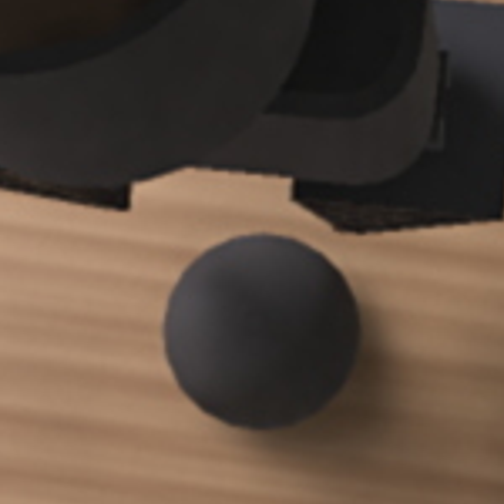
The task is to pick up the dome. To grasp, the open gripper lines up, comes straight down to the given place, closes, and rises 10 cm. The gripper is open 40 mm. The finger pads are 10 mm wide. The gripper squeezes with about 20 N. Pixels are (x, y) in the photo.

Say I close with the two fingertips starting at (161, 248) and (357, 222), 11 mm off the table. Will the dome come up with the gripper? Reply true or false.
false
